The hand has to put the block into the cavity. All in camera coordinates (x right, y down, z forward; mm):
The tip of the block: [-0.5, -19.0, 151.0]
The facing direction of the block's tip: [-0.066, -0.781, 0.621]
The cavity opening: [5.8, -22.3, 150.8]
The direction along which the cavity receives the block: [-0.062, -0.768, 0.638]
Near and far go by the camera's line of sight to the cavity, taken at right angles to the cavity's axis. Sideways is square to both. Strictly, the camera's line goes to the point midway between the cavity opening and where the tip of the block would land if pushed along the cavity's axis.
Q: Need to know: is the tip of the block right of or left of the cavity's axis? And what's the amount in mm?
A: left, 6.6 mm
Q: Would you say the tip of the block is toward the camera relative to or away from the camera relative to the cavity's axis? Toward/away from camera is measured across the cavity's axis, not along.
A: away
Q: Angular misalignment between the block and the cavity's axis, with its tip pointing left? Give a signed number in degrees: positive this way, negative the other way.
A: 0
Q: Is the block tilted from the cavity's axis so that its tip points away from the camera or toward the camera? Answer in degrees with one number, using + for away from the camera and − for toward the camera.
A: -1
